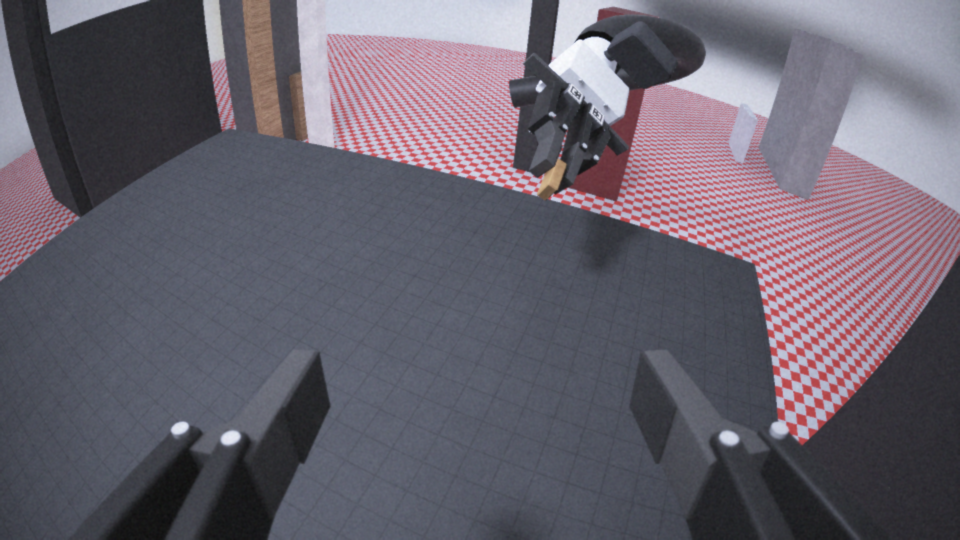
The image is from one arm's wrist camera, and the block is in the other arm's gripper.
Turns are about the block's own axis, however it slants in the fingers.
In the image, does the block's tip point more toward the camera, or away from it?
toward
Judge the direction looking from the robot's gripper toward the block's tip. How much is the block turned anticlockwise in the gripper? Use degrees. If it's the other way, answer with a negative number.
-10
